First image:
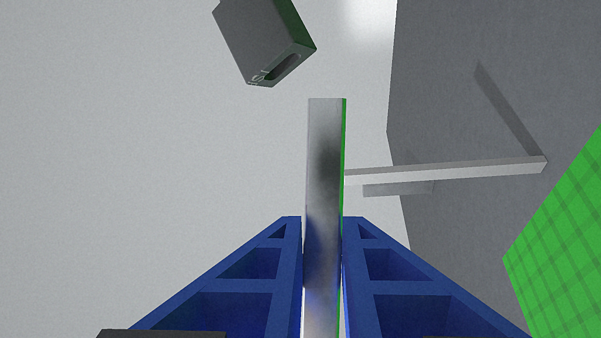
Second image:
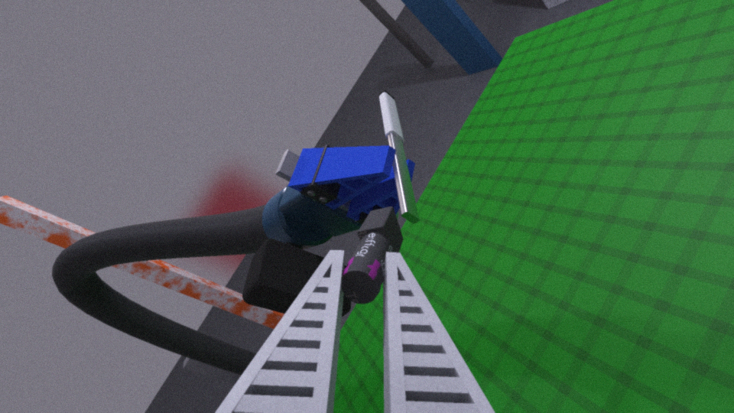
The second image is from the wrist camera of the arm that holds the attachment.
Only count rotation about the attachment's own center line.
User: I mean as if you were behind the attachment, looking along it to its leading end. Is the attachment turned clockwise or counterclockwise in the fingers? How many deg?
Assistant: Counterclockwise, 21°
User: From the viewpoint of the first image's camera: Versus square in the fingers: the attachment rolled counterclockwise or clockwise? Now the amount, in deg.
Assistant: Clockwise, 21°
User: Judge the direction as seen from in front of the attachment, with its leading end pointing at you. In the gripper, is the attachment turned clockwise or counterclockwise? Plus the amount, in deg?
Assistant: Clockwise, 21°
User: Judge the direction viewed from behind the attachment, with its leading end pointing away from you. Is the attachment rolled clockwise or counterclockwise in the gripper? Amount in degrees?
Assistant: Counterclockwise, 21°
